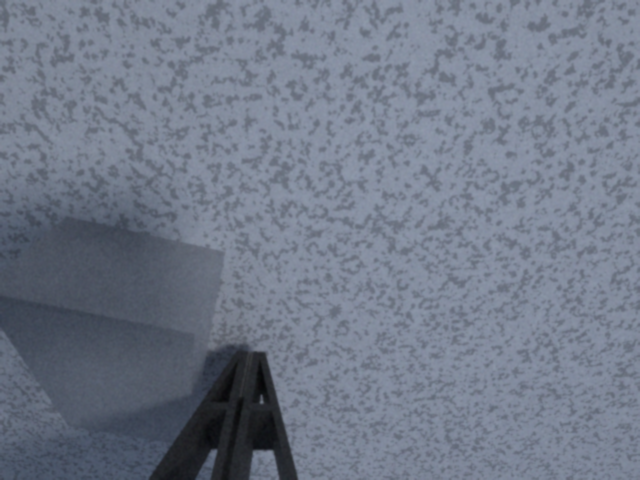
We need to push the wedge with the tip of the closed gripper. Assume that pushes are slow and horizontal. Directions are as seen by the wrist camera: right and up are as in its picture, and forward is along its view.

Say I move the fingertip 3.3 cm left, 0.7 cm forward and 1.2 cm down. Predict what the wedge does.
It slides, and turns clockwise by about 25° (seen from above).
